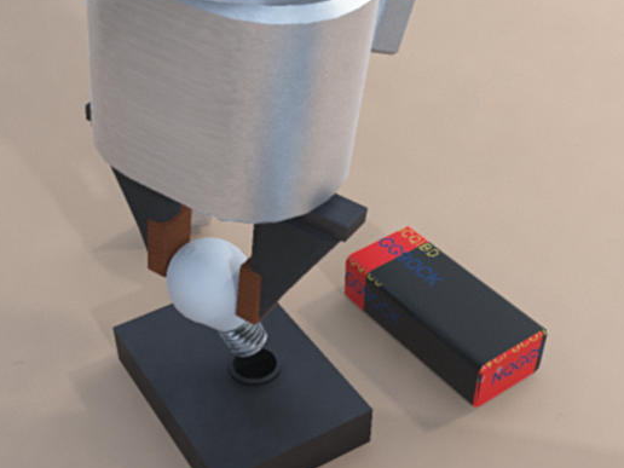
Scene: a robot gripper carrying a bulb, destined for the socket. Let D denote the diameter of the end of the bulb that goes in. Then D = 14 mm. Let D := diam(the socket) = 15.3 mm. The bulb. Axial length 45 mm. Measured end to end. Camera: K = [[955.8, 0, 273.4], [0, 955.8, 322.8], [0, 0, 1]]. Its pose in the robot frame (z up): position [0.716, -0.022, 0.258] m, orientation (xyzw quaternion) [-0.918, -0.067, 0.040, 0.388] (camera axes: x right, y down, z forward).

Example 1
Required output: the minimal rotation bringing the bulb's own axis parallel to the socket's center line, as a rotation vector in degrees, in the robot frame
[-3, 22, 0]
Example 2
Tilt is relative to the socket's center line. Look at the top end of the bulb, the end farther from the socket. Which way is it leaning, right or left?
Left
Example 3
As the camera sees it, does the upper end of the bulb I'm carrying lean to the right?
No
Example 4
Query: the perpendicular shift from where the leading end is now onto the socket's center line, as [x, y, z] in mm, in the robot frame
[2.2, -3.5, 0.0]
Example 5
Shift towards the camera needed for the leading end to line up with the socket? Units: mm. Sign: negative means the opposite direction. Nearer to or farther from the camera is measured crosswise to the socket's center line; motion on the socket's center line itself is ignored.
3.9
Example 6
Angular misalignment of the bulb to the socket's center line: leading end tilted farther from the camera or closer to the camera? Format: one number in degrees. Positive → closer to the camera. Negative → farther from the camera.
2
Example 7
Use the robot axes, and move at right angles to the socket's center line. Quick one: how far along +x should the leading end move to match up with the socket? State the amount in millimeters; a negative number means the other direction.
2.2
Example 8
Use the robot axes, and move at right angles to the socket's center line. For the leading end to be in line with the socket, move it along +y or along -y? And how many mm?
-y, 3.5 mm
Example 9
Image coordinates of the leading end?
[249, 342]
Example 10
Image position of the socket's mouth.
[254, 363]
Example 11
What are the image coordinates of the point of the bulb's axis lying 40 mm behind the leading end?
[196, 260]
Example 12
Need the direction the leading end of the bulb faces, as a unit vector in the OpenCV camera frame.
[0.40, 0.66, 0.63]
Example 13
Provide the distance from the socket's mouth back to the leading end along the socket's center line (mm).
6.1 mm
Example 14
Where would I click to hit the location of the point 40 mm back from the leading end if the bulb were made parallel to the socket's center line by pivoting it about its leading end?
[244, 253]
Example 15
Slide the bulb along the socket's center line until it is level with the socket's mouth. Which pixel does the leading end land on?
[250, 355]
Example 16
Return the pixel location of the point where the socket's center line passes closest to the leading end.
[254, 350]
